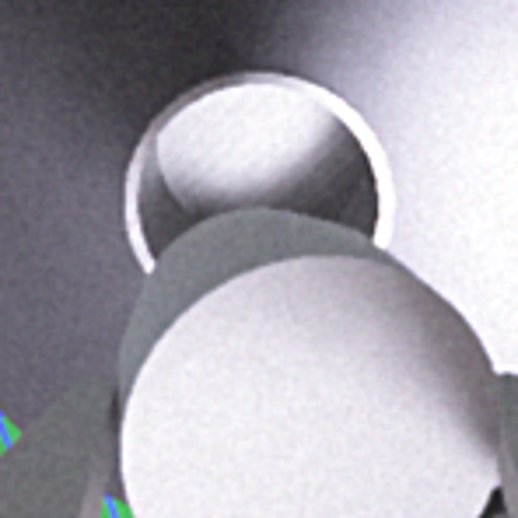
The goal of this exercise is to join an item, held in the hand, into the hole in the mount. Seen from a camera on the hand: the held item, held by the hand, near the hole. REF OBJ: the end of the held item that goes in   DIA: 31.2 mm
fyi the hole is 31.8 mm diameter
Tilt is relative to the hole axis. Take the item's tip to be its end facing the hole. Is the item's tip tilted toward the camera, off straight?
No.
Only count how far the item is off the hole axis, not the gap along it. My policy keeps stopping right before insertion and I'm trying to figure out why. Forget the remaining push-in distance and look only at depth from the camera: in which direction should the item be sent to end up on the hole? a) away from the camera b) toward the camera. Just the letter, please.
a
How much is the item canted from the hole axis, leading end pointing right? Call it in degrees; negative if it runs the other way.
-10
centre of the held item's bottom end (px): (253, 323)
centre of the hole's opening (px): (259, 206)
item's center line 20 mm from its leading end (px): (288, 390)
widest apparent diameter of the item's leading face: 236 px
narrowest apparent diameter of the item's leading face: 221 px
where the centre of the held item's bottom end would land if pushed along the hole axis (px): (261, 199)
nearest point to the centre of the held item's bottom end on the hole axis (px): (251, 333)
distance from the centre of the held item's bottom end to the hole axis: 0.0011 m
